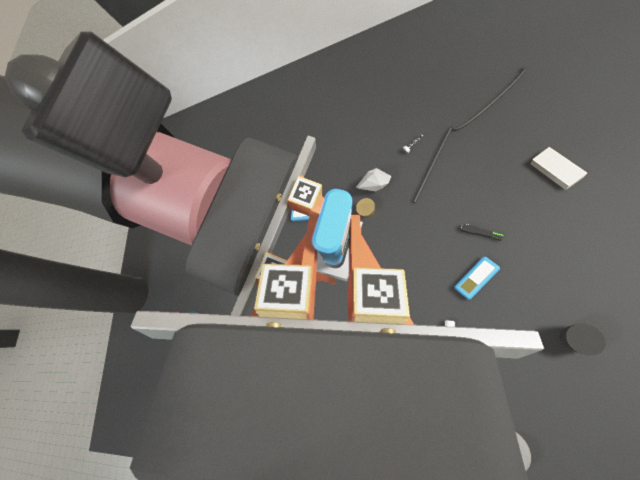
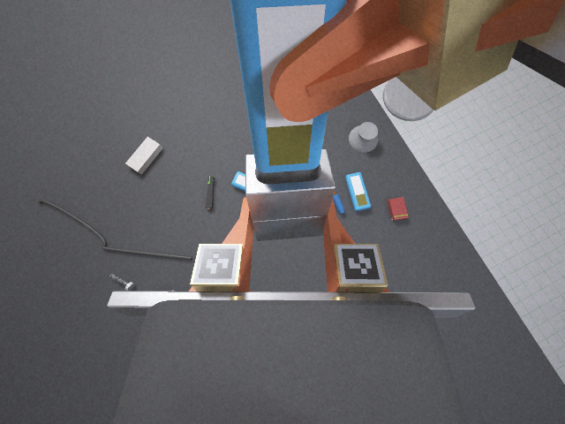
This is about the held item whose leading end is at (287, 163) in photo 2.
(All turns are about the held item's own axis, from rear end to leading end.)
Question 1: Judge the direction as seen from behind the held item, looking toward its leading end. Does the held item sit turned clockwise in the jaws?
Yes

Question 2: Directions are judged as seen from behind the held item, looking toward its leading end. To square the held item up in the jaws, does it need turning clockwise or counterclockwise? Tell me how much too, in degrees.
14° counterclockwise

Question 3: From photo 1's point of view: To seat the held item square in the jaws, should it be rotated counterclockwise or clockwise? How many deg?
14° counterclockwise

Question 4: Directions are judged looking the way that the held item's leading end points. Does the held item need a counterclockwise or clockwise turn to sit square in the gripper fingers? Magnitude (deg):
14° counterclockwise
